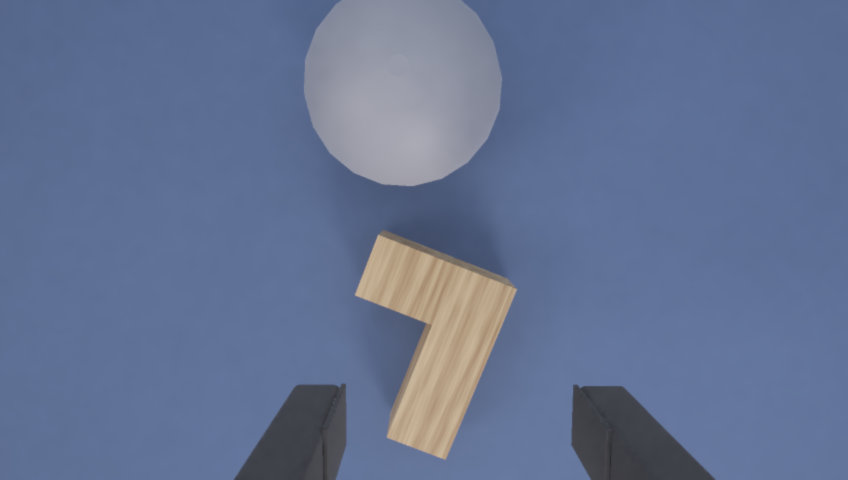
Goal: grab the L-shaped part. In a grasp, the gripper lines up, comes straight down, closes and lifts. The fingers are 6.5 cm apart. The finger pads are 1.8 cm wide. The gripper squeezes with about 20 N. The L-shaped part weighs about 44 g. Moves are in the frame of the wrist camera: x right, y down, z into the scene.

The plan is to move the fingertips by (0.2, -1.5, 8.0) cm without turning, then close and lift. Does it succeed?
Yes

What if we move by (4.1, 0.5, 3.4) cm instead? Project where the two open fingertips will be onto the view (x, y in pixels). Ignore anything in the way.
(477, 394) and (661, 395)

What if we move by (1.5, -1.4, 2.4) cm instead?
(401, 347) and (595, 348)
